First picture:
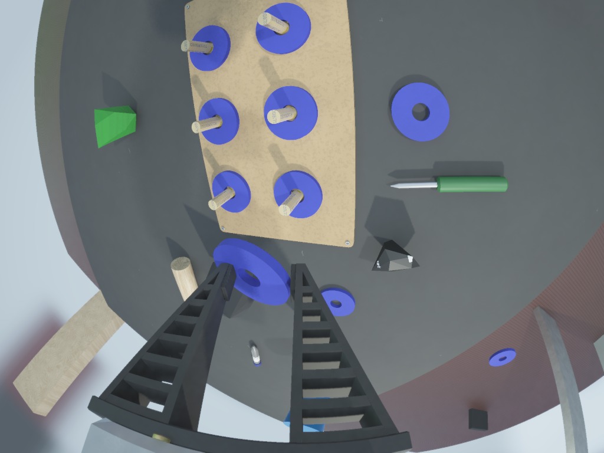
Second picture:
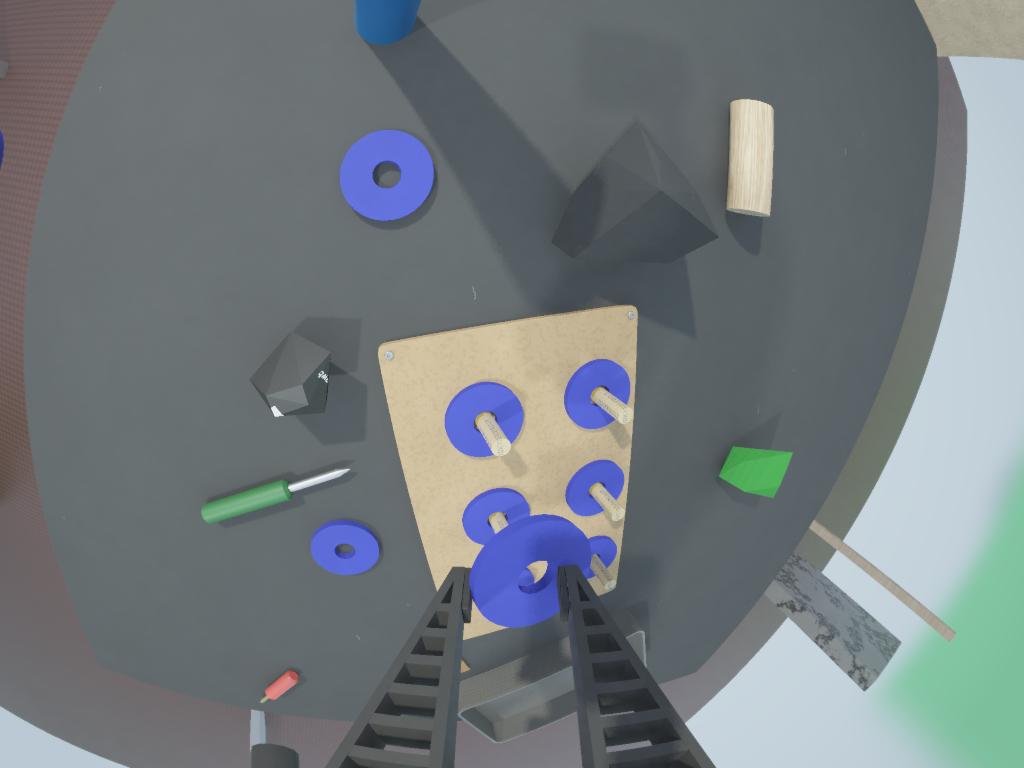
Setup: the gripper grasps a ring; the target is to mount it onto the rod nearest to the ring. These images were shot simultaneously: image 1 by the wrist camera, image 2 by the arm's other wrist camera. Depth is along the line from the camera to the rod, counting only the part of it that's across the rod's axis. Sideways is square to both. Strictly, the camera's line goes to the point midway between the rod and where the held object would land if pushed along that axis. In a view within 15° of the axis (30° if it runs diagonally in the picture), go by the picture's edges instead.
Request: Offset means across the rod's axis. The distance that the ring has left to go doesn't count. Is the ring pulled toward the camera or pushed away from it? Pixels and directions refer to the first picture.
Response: pulled
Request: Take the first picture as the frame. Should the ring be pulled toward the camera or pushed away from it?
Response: pushed
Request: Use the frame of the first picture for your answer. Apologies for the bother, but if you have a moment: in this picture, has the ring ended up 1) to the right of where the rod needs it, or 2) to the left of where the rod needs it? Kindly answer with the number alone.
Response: 1
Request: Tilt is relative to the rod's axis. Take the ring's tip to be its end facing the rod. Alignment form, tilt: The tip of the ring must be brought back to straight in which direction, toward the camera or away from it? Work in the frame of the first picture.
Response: The tip must be brought back 12° away from the camera.
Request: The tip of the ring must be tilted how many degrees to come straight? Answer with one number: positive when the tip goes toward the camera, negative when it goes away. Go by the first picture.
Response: -12°
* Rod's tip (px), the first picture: [284, 210]
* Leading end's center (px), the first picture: [253, 270]
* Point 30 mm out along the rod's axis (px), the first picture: [268, 229]
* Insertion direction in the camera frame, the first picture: [0.32, -0.49, 0.81]
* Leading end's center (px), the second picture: [529, 570]
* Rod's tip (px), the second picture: [501, 447]
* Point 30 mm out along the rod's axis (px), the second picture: [522, 480]
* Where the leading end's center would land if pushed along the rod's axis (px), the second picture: [474, 460]
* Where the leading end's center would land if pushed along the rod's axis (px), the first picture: [301, 207]
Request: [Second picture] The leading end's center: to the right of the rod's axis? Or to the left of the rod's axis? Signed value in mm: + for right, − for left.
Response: -14.7
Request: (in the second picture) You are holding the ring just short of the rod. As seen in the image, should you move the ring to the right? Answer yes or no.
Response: Yes
